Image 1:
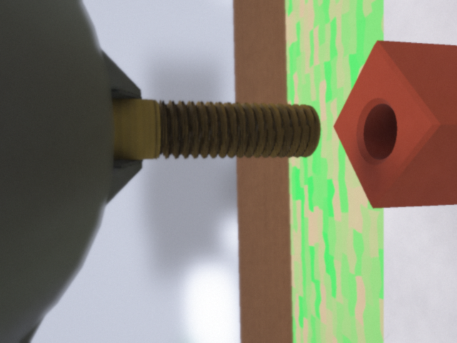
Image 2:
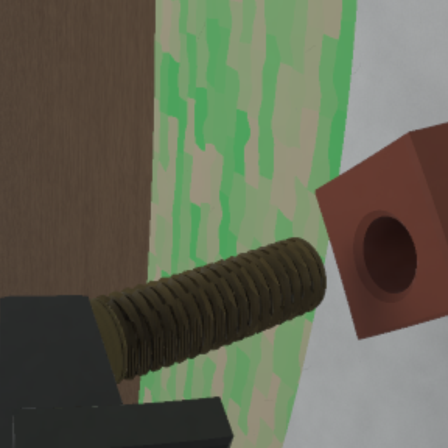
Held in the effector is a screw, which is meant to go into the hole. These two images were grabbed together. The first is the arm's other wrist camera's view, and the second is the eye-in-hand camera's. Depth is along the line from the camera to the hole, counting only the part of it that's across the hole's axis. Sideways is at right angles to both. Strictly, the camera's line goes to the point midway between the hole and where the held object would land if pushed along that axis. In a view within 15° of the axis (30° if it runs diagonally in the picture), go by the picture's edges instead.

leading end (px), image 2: (301, 273)
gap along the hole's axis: 25.7 mm
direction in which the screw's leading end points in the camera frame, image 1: [0.96, -0.02, 0.29]
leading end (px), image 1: (307, 131)

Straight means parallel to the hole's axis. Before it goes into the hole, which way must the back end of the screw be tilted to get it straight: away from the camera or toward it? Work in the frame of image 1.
The back end must be tilted 5° away from the camera.

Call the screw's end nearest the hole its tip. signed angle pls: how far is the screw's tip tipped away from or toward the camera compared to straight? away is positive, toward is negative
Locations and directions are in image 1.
+5°
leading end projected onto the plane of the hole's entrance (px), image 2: (375, 249)
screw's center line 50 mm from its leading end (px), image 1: (173, 129)

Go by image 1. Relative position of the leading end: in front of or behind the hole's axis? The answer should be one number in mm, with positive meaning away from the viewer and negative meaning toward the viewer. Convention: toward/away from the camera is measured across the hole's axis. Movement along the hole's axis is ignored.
+3.6

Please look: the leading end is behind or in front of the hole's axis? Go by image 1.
behind
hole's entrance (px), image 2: (383, 256)
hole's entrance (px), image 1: (374, 131)
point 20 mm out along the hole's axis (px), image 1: (326, 131)
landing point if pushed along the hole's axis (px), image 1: (369, 131)
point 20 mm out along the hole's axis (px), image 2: (327, 276)

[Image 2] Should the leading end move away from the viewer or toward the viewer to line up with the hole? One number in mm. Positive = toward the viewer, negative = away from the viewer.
+2.5

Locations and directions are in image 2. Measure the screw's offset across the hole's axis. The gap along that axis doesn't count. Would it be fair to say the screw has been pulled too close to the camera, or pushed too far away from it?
pushed

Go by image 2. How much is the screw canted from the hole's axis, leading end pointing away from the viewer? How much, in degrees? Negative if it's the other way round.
+4
